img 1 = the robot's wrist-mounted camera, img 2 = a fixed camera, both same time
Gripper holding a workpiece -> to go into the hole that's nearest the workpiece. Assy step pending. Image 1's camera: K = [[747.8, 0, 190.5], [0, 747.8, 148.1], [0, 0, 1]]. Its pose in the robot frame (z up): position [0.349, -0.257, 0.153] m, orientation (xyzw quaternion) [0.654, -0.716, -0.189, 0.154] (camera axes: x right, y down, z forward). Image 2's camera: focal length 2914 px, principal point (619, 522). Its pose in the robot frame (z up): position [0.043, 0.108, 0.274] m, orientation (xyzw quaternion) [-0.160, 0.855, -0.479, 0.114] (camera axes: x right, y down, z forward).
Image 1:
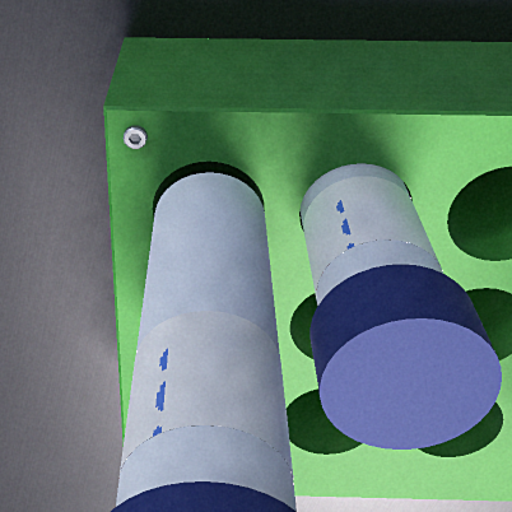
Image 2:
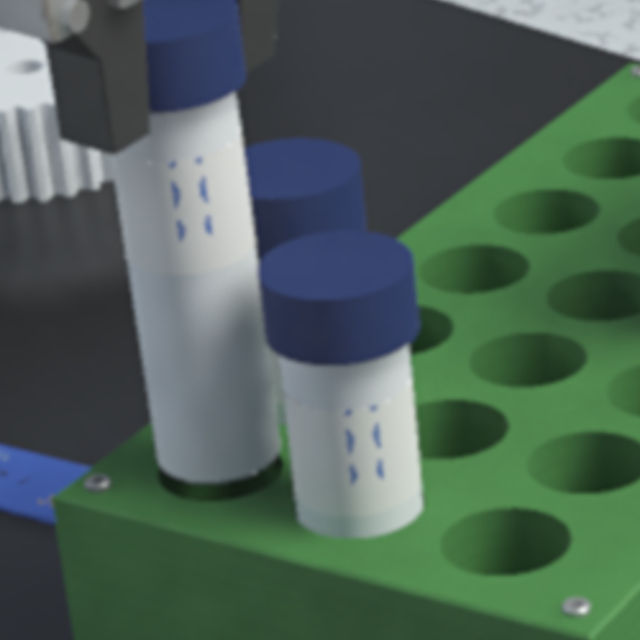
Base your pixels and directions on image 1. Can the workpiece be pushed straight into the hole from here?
Yes. It's lined up and straight, so guide it straight in.
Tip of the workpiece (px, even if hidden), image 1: (209, 217)
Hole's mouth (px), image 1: (208, 210)
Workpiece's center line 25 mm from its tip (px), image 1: (208, 306)
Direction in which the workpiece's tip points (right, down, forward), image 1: [0.03, -0.46, 0.89]
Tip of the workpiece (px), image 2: (220, 456)
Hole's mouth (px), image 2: (220, 469)
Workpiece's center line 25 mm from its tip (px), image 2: (201, 321)
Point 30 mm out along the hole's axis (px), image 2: (199, 307)
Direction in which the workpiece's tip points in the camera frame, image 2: [0.05, 0.86, 0.51]
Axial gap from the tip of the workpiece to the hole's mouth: 2.5 mm
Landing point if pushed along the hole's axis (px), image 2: (221, 469)
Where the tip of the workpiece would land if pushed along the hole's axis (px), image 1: (209, 210)
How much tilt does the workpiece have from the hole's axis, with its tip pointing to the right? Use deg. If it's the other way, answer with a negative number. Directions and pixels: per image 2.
1
